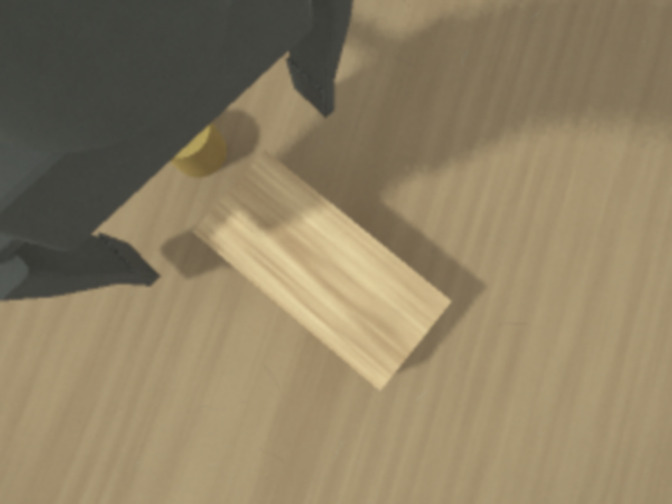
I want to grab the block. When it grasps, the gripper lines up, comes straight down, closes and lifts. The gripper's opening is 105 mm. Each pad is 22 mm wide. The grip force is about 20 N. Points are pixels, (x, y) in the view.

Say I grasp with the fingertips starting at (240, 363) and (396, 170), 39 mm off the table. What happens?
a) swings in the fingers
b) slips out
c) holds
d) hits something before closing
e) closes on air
c
